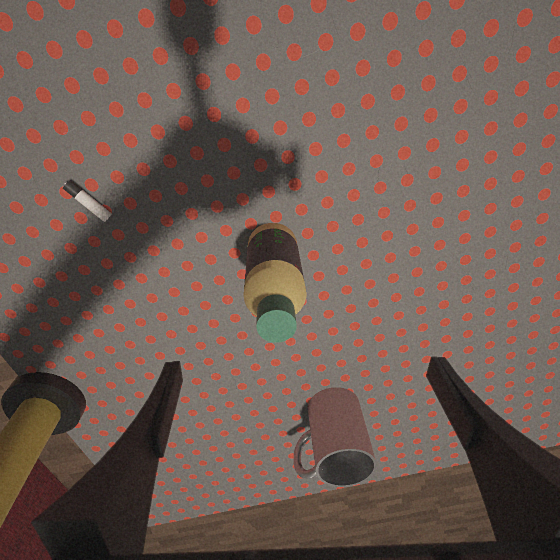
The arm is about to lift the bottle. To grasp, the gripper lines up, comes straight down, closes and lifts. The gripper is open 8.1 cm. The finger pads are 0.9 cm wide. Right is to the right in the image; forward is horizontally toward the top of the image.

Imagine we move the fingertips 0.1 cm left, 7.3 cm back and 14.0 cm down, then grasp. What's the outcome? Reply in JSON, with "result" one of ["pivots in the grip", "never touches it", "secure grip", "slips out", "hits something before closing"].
{"result": "secure grip"}
